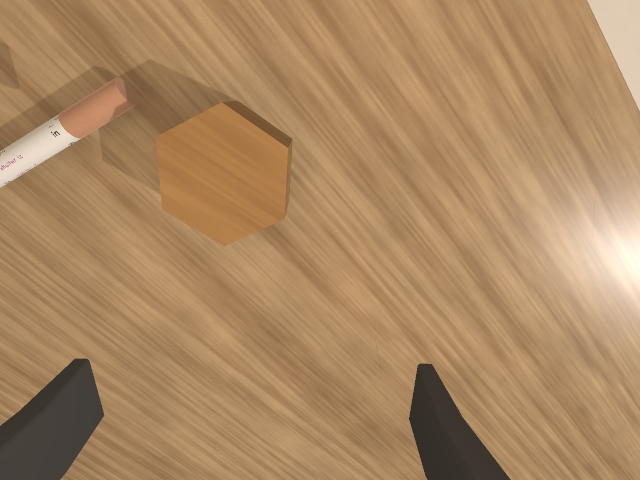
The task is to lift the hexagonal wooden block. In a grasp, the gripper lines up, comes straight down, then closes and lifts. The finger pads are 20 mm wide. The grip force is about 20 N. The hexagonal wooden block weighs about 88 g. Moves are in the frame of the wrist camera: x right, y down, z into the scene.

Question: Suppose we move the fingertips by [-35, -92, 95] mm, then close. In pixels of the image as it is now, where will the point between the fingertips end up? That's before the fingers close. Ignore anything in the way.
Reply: [222, 144]

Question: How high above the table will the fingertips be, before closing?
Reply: 30 mm

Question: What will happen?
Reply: It's held firmly, and lifts cleanly.

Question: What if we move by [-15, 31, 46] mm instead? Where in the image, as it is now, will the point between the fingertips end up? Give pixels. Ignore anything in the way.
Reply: [239, 420]

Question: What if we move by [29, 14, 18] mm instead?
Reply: [356, 411]

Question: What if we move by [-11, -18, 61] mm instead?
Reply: [255, 291]

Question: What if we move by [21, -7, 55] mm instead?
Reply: [329, 319]
